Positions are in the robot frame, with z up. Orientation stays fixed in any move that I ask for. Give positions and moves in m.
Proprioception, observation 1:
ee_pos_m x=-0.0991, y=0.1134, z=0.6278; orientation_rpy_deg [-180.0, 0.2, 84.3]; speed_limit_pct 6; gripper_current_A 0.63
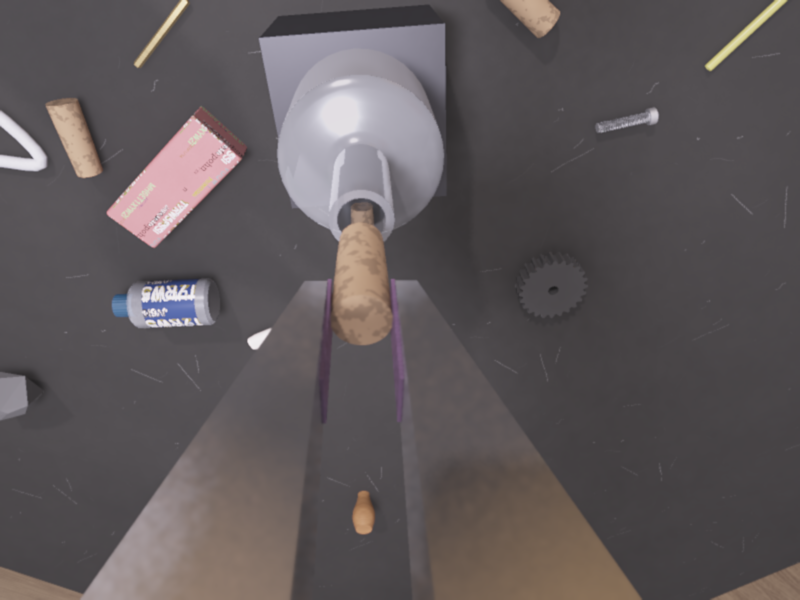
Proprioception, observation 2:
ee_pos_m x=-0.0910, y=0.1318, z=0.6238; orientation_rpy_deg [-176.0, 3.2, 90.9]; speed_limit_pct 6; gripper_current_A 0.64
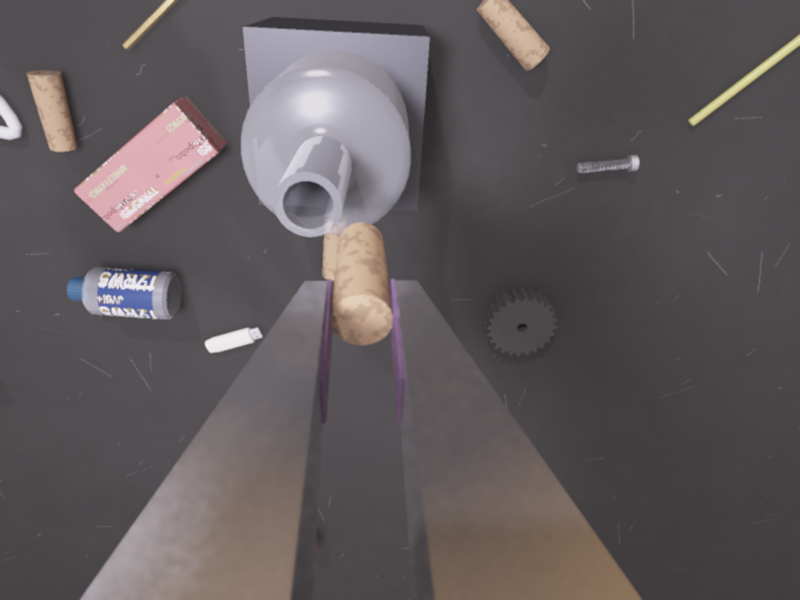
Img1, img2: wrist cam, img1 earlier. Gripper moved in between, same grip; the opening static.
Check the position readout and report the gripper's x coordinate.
-0.0910
